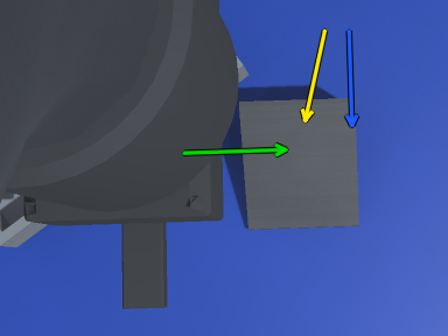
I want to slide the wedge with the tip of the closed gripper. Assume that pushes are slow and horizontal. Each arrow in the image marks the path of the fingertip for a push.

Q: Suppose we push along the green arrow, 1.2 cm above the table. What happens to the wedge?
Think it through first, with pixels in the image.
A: The push goes from [184, 153] to [285, 149].
In the image, it goes mostly right.
The center of mass is at [300, 150].
The push's line passes through the center of mass.
Pushing right, through the center of mass, slides it with almost no turn.
Answer: It slides along with almost no turn.
